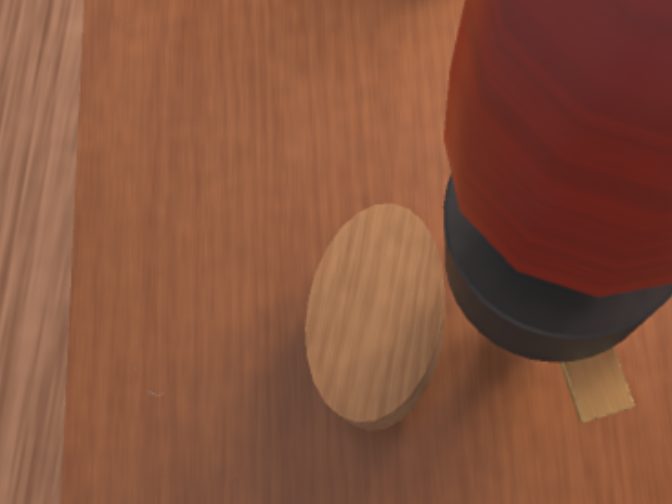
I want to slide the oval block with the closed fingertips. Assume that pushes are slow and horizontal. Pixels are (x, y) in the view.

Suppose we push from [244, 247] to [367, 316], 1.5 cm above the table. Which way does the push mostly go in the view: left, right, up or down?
right

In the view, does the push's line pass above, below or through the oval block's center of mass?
Through it

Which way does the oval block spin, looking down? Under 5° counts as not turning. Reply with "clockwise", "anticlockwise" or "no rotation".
no rotation
